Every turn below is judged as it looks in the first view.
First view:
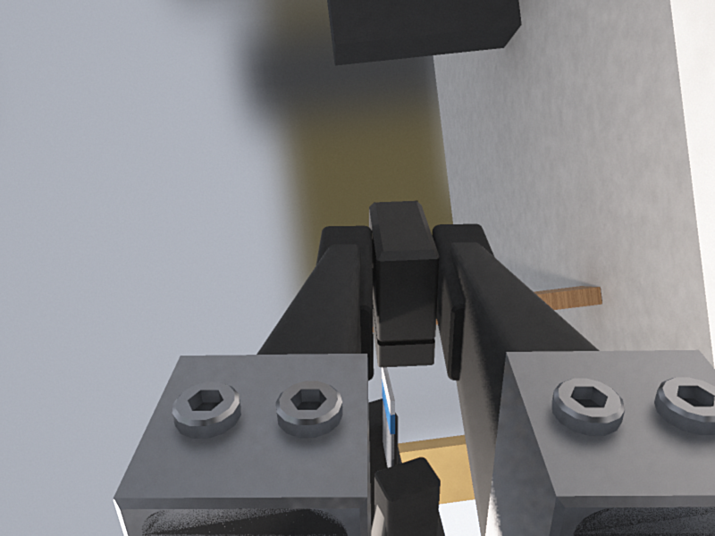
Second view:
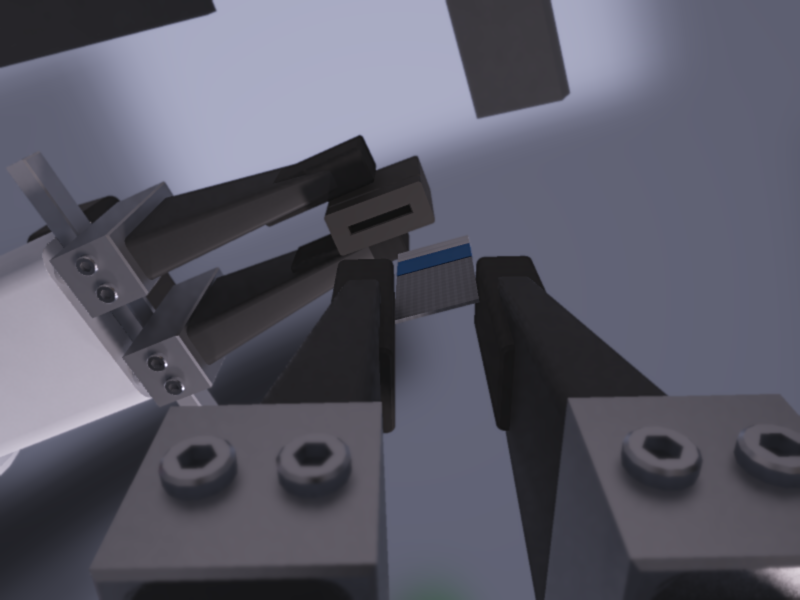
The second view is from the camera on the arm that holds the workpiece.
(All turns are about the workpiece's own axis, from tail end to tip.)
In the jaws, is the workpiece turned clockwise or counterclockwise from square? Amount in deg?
Clockwise, 16°
